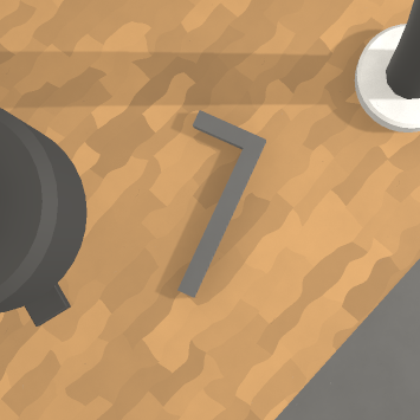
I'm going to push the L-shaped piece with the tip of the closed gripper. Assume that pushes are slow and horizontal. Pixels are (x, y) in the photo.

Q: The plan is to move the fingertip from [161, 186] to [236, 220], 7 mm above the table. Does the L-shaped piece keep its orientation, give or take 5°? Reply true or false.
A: false
